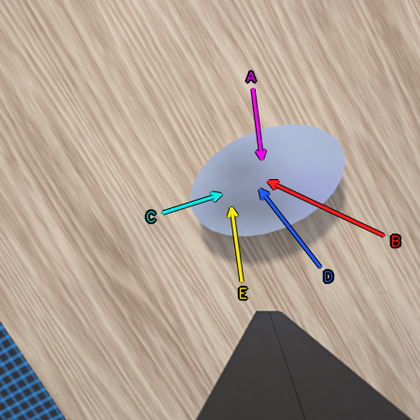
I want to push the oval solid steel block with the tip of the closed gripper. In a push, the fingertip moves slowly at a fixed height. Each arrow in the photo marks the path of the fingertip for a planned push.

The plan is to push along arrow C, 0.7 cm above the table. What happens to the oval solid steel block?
It slides along with almost no turn.

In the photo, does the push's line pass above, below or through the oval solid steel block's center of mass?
Through it

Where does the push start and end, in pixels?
From (163, 212) to (220, 194)
